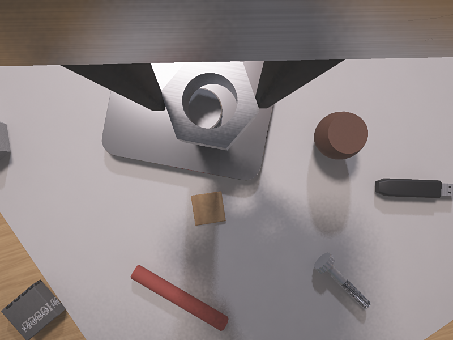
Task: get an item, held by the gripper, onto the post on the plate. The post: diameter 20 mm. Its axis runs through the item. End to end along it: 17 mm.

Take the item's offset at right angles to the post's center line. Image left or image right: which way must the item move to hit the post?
Image left

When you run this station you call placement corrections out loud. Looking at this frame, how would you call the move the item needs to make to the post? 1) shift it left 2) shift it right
1

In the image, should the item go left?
Yes

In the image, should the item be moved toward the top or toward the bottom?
Top

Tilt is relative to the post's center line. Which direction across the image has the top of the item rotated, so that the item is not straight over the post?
Left

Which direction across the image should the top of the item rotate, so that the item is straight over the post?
Right
